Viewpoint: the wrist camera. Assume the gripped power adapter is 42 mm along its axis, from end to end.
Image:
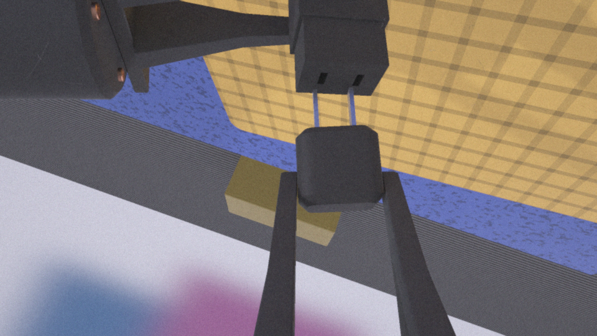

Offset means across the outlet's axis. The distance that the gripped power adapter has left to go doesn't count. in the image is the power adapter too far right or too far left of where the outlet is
too far left
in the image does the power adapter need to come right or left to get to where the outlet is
right
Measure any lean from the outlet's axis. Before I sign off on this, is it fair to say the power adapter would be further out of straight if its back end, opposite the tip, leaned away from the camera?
Yes
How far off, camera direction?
5.9 mm too far from the camera.
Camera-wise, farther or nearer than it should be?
Farther
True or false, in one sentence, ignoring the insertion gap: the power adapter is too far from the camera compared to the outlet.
True, it is too far from the camera.
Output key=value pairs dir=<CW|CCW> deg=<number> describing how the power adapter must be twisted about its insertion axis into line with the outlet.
dir=CW deg=9.9
